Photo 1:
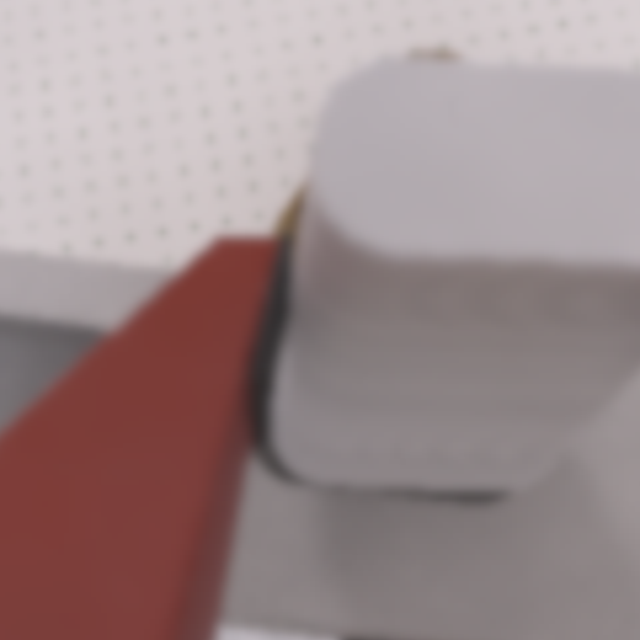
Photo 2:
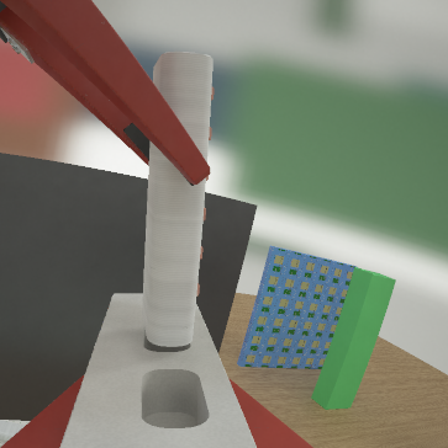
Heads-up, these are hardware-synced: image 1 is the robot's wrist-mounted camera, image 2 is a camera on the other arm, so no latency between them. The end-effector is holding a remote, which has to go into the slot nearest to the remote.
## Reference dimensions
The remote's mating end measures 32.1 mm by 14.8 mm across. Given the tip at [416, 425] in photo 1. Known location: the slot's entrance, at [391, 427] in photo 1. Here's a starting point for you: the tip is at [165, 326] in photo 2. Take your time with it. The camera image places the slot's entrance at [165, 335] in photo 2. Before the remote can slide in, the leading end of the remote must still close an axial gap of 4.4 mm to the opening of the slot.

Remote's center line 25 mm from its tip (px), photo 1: [442, 374]
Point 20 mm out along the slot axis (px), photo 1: [385, 395]
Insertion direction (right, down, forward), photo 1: [-0.01, 0.39, 0.92]
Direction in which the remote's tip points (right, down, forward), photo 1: [-0.13, 0.42, 0.90]
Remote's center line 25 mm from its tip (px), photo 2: [170, 256]
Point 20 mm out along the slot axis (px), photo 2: [166, 280]
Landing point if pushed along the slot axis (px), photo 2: [165, 338]
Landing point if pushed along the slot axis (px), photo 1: [417, 431]
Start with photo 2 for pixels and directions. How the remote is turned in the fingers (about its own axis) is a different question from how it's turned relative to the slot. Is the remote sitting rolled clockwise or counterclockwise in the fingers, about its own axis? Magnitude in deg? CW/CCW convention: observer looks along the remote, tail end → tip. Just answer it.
0°
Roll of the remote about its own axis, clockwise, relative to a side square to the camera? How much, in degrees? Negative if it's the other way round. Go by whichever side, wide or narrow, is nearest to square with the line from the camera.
-9
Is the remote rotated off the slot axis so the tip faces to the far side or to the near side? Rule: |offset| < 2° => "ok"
Far side
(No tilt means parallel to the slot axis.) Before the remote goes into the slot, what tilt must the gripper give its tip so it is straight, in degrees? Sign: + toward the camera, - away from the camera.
+7°
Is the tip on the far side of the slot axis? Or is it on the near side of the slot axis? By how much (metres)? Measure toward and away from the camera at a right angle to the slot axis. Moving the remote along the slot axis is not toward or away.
Near side, 0.0030 m
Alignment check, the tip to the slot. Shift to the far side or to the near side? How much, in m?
Far side, 0.0030 m
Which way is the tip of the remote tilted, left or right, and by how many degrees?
Left, 3 degrees
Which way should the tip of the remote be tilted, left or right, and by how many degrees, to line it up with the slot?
Right, 3 degrees
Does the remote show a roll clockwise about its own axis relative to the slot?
No
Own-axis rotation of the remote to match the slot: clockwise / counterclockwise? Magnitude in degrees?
Clockwise, 5°
